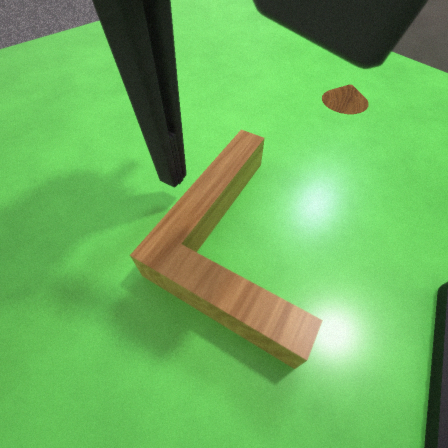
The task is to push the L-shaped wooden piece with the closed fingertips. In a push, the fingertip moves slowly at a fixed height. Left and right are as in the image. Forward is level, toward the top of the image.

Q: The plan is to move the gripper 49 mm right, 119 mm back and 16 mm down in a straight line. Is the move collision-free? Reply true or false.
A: false
